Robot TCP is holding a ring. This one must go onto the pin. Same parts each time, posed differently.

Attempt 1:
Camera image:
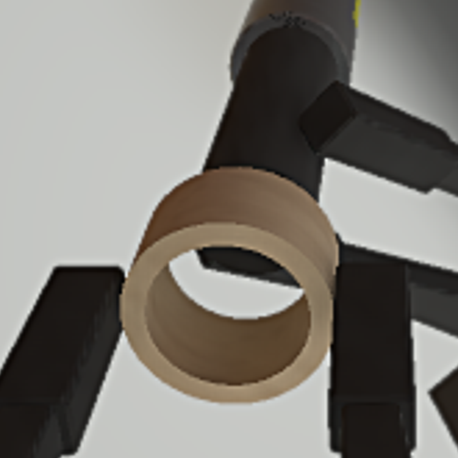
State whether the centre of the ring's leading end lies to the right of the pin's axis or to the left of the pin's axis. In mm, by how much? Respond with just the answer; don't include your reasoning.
left, 0.1 mm

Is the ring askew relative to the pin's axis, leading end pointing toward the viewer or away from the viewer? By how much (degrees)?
away, 2°

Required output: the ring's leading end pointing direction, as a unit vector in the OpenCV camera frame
[0.01, -0.48, 0.88]

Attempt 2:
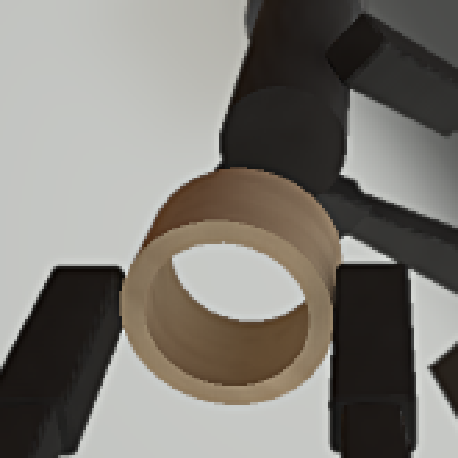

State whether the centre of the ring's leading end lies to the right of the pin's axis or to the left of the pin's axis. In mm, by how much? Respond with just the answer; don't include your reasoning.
left, 2.0 mm

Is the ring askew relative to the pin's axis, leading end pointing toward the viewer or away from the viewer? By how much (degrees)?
away, 1°

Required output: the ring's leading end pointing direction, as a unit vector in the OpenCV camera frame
[0.06, -0.46, 0.89]
